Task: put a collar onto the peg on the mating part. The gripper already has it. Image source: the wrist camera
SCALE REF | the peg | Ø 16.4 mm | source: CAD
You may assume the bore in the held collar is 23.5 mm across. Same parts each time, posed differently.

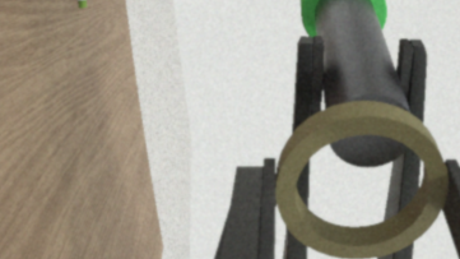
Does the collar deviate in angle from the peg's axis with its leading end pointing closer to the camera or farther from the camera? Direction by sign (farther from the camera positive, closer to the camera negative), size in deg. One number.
3
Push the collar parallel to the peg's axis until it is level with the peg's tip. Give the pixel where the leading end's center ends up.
(355, 150)

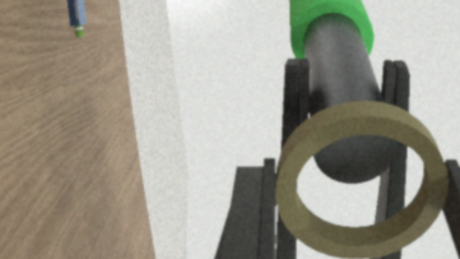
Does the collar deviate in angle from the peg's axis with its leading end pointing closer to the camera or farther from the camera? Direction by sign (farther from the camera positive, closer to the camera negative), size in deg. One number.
0
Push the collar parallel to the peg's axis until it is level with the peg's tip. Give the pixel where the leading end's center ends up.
(354, 149)

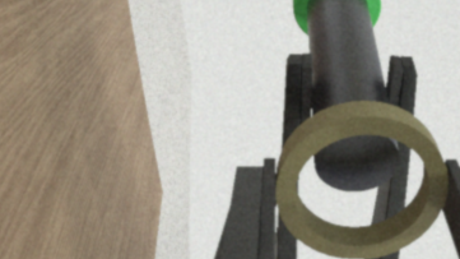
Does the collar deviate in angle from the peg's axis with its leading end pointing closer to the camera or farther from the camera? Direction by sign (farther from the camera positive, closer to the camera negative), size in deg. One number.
11
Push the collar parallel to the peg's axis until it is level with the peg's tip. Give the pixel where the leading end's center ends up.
(357, 153)

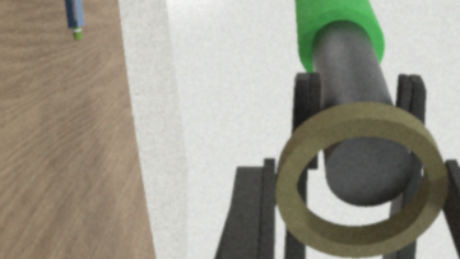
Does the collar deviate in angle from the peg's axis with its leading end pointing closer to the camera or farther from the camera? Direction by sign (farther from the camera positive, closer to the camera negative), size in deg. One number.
-1
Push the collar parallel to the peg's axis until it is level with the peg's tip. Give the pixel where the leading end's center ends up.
(358, 170)

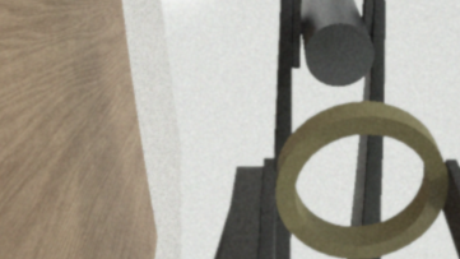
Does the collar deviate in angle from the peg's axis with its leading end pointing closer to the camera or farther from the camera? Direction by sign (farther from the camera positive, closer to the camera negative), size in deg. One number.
2
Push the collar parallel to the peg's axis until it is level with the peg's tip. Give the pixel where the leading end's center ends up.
(337, 76)

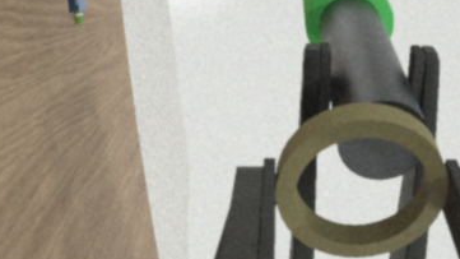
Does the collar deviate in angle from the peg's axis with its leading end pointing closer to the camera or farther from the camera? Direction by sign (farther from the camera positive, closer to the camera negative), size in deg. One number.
-2
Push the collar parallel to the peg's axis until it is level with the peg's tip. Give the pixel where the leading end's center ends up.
(359, 173)

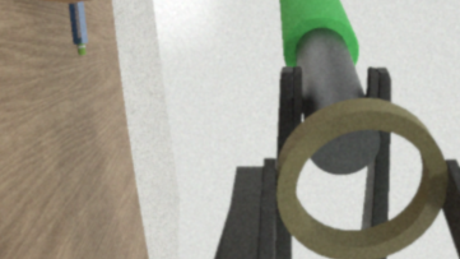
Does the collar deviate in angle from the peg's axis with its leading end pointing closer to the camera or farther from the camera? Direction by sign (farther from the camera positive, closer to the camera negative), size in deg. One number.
2
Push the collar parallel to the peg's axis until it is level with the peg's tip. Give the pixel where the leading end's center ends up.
(344, 117)
